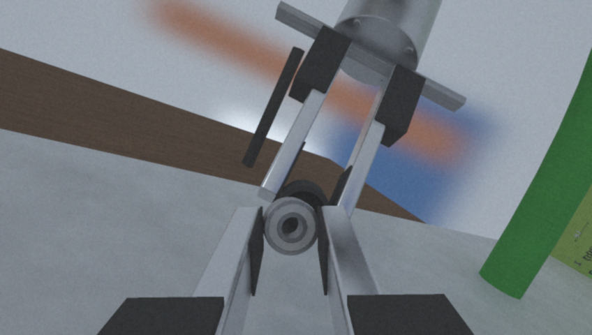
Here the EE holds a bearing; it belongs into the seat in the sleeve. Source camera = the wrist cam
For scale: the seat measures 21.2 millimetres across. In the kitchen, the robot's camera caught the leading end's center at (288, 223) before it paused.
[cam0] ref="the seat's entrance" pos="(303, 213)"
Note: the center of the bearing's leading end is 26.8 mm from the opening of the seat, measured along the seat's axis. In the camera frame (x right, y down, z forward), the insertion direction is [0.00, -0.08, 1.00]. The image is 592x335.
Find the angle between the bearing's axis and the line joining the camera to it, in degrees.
14

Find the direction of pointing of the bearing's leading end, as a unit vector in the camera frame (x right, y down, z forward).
[-0.18, -0.03, 0.98]

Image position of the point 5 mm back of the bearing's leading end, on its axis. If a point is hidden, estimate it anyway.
(290, 225)

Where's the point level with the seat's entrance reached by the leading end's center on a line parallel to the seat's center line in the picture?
(289, 209)

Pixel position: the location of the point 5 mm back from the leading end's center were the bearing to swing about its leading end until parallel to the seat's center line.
(288, 226)

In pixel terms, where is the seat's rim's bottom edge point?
(303, 235)

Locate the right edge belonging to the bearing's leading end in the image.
(314, 222)

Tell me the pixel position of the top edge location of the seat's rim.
(303, 191)
